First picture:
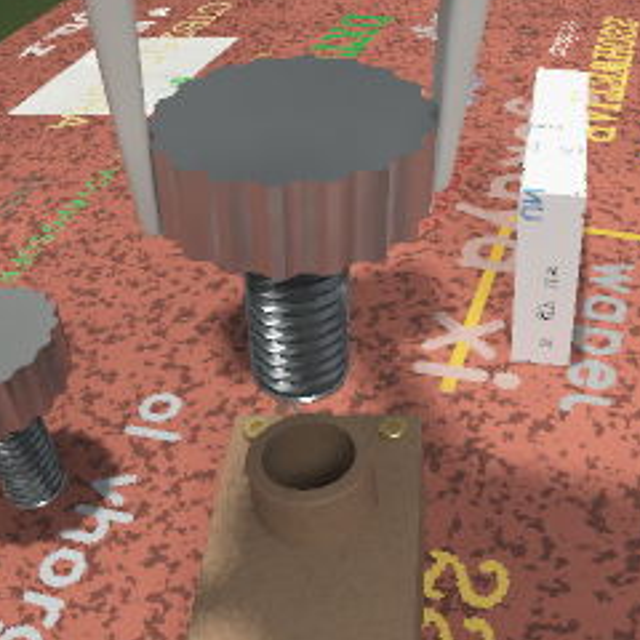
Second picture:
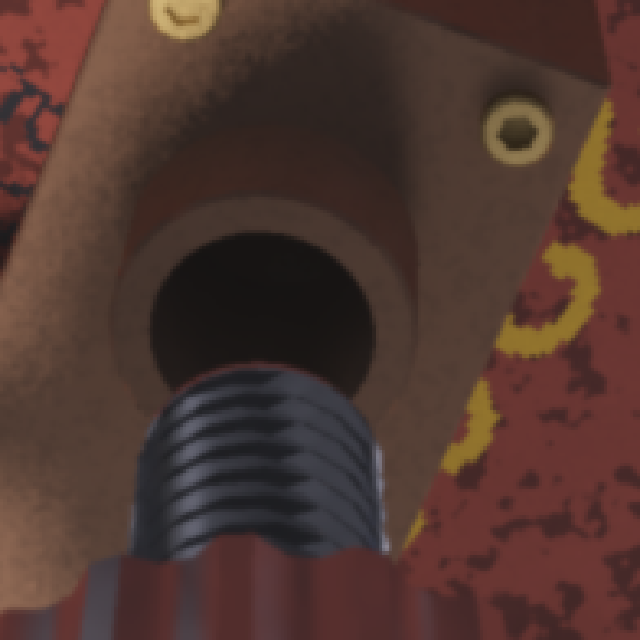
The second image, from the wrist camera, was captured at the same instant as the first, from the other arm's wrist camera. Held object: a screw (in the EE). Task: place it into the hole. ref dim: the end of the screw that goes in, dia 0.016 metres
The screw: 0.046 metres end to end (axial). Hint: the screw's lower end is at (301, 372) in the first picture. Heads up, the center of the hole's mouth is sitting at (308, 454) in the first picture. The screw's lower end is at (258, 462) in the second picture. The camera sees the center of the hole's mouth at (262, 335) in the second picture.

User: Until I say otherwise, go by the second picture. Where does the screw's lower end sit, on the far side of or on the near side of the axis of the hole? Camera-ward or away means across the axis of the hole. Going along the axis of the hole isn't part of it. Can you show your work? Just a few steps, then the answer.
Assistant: The second picture: leading end at (258, 462), hole at (262, 335)
The first picture: leading end at (301, 372), hole at (308, 454)
Let g be the gap along the axis, d the offset away from the second picture's camera, and s the offset to the right in the second picture
s ≈ 0.9 mm
In the second picture it looks 7.9 mm out along the axis: 0.49 g + 0.87 d = 7.9
In the first picture it looks 13.2 mm out along the axis: 0.71 g - 0.7 d + 0.01 s = 13.2
Solving: g = 17.7 mm, d = -0.9 mm
=> Near side

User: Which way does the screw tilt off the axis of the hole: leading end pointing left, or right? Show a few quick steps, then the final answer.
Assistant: Leading end at (258, 462)
10 mm back along its center line: (257, 562)
If it were straight, that would be at (247, 554)
The difference has a component of 10.7 px right
At about 16.44 px/mm, that's 10.7 / 16.44 = 0.7 mm
Its rear end leans asin(0.7 / 10) = 4° that way, so its leading end points left
=> Left

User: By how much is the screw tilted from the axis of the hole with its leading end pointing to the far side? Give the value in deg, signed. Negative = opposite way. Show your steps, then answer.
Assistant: Leading end at (258, 462)
10 mm back along its center line: (257, 562)
If it were straight, that would be at (247, 554)
The difference has a component of 7.1 px to the far side
At about 14.44 px/mm, that's 7.1 / 14.44 = 0.5 mm
Its rear end leans asin(0.5 / 10) = 3° that way, so its leading end points to the near side
=> -3
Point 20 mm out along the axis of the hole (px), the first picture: (294, 365)
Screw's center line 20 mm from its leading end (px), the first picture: (296, 271)
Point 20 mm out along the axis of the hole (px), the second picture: (241, 493)
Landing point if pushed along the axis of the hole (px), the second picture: (275, 325)
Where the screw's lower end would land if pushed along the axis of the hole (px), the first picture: (312, 450)
